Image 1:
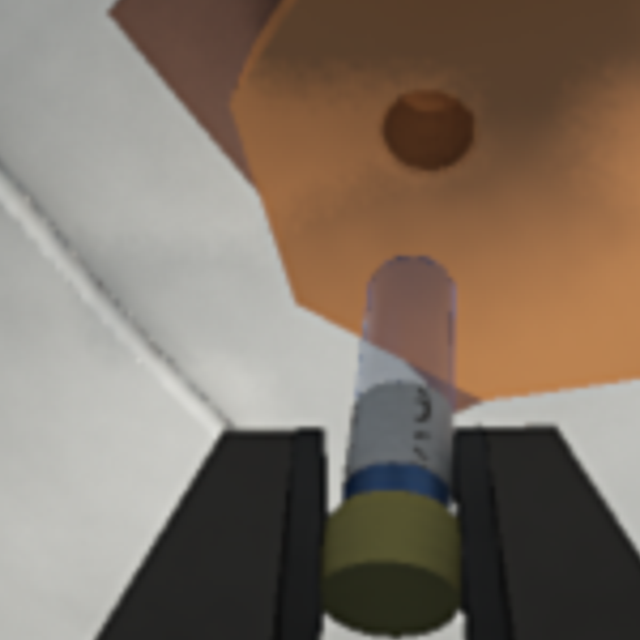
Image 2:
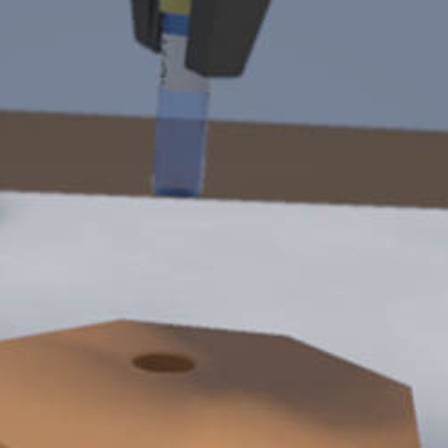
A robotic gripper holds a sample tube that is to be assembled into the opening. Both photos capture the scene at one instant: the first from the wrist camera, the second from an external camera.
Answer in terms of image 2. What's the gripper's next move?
It's lined up and straight, so slide it straight in.

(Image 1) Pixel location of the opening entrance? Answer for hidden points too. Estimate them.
(428, 134)

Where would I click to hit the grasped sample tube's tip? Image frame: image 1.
(412, 286)

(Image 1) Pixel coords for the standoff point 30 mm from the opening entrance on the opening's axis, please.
(417, 292)

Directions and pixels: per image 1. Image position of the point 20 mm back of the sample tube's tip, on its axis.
(400, 440)

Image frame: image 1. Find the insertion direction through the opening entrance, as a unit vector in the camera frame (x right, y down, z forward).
[0.04, -0.45, 0.89]

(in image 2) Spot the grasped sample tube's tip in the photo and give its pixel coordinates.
(176, 193)

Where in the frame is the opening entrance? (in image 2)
(163, 361)

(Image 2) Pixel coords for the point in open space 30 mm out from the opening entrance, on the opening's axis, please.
(176, 191)

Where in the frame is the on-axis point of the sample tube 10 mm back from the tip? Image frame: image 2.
(181, 133)

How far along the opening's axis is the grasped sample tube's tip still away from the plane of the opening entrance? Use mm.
30 mm

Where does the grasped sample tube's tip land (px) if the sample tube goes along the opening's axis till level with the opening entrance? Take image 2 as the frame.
(164, 360)

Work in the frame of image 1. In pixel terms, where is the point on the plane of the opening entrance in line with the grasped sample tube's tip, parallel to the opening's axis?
(424, 131)
